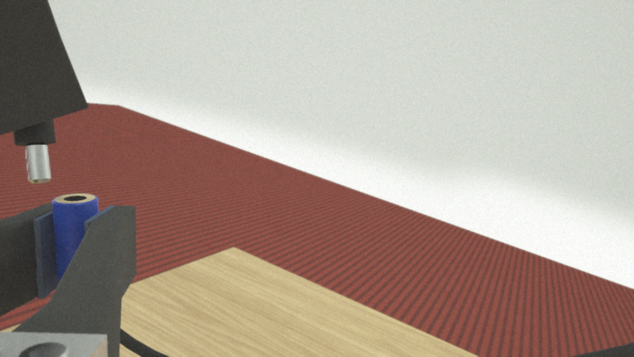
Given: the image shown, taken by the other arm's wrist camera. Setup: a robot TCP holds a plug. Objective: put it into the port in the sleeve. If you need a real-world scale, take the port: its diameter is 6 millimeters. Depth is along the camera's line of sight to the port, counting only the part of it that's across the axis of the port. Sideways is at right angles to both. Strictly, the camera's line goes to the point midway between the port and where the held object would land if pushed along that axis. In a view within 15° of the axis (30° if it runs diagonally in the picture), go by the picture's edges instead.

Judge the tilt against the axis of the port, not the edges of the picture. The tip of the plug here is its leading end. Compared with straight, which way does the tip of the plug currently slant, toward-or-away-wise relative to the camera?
Toward the camera
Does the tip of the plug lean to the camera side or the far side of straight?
It leans to the camera side, by 17.1°.
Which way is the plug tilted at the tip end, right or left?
Right
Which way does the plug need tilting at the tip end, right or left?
Left
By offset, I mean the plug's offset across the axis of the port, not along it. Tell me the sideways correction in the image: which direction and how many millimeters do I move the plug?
Right, 8.5 mm
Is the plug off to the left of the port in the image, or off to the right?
It's off to the left.
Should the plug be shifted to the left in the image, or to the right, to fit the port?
It should be shifted to the right.
